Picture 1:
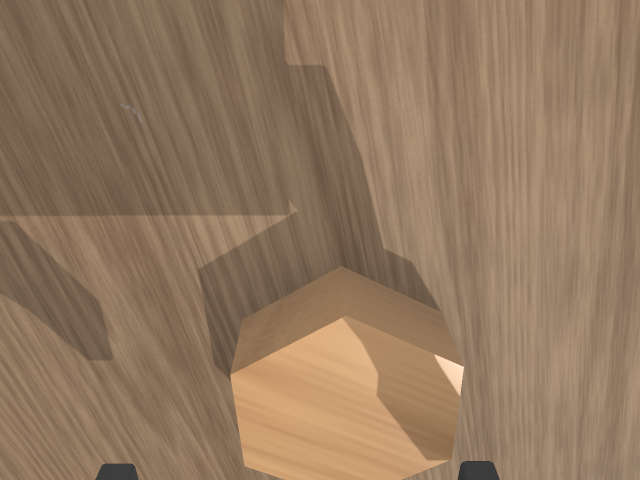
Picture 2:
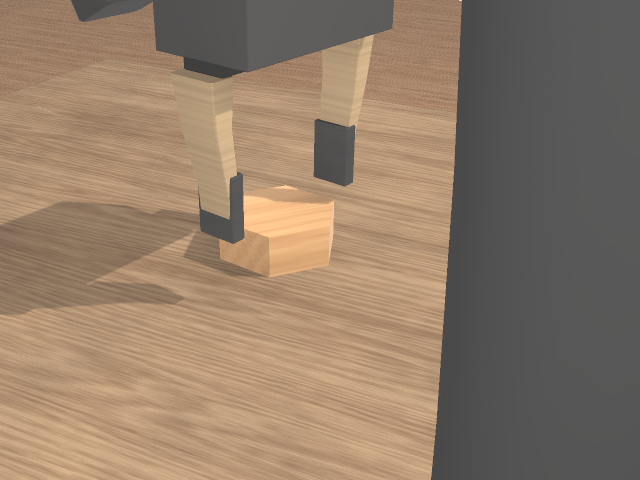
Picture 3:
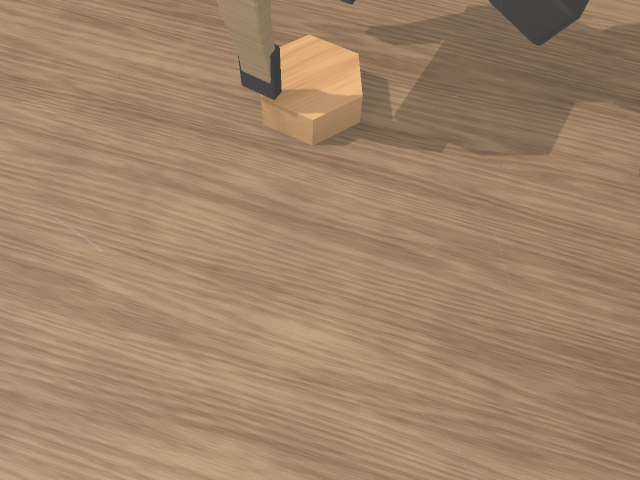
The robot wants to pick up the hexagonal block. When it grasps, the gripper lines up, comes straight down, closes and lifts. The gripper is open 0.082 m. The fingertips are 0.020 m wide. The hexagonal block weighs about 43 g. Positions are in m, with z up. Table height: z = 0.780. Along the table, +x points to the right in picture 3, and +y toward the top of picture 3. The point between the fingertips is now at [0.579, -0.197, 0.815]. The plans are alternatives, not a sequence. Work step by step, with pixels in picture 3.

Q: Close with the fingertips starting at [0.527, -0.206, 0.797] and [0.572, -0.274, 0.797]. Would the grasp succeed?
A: Open fingertips: [217, 70] and [287, 161]
Their height above the table: 0.017 m
Way in: clear.
The fingers overlap it by 0.007 m from their tips.
They meet a corner or a slope.
That's too steep for friction to hold.
Answer: No.

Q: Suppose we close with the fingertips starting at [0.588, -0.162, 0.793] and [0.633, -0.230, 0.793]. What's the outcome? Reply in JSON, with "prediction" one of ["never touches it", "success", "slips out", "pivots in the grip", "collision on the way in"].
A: Open fingertips: [316, 26] and [390, 107]
Their height above the table: 0.013 m
Way in: clear.
The fingers overlap it by 0.011 m from their tips.
They meet a corner or a slope.
That's too steep for friction to hold.
Answer: {"prediction": "slips out"}

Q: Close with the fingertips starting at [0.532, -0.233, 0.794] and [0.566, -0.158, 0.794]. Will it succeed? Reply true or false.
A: Open fingertips: [222, 107] and [283, 20]
Their height above the table: 0.014 m
Way in: clear.
The fingers overlap it by 0.009 m from their tips.
They only catch its edge, so the first finger pushes it aside.
Answer: false

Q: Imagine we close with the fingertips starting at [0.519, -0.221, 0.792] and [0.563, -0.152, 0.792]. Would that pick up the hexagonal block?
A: Open fingertips: [203, 94] and [278, 15]
Their height above the table: 0.012 m
Way in: clear.
Between the pads: nothing. They close 0.008 m to the side of it.
Answer: No.

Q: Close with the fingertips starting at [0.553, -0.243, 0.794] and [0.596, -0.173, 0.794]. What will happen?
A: Open fingertips: [256, 120] and [329, 37]
Their height above the table: 0.014 m
Way in: clear.
The fingers overlap it by 0.009 m from their tips.
Width at the pads: 0.060 m
Once gripped, the pads press on it head-on.
Weight: about 43 g
Center of mass: [310, 89], 0.012 m horizontally from the middle of where it's gripped
The pads can hold that.
Answer: It's held firmly, and lifts cleanly.
